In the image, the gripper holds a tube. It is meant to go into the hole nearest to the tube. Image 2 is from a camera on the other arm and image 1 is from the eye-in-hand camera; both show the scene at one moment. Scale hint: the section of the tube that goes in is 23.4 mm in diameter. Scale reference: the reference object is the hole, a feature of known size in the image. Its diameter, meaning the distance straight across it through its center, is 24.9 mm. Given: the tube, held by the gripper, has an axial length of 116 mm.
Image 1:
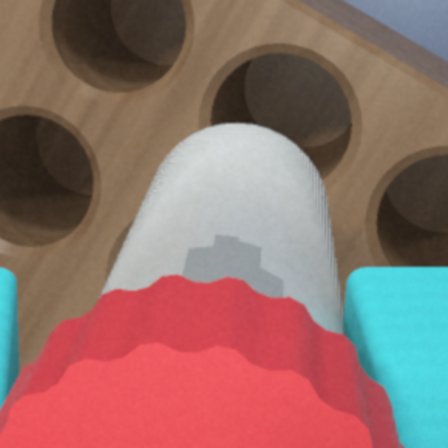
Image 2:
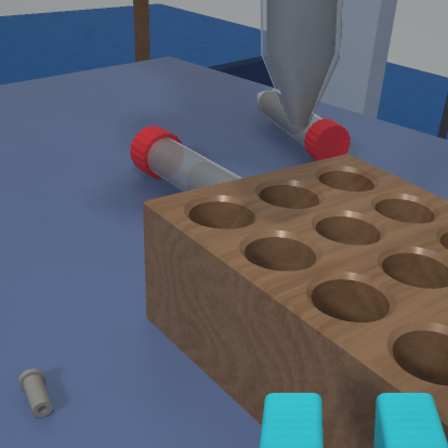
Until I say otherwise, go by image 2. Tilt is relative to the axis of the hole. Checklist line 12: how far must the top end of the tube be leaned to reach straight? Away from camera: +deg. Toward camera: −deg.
-3°

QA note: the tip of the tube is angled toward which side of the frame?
Right

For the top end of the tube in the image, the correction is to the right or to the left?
right

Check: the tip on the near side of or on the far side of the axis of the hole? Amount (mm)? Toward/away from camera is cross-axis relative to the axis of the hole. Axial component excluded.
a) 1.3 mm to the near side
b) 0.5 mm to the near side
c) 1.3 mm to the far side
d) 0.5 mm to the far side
c

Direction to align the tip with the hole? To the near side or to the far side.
near side
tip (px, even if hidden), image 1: (242, 178)
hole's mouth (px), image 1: (279, 124)
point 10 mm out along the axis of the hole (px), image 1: (273, 133)
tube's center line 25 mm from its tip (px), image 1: (236, 219)
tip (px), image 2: (298, 126)
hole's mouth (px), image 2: (281, 249)
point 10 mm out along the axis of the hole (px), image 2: (283, 223)
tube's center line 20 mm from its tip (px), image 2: (300, 58)
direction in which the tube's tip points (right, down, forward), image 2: [-0.03, 0.87, 0.50]
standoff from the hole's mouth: 43.1 mm
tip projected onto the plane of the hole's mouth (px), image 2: (285, 248)
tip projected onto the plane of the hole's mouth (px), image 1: (272, 133)

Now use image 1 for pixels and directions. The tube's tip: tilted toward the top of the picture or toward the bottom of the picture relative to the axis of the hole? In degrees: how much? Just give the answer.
1° up

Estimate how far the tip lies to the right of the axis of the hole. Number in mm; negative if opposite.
-1.1
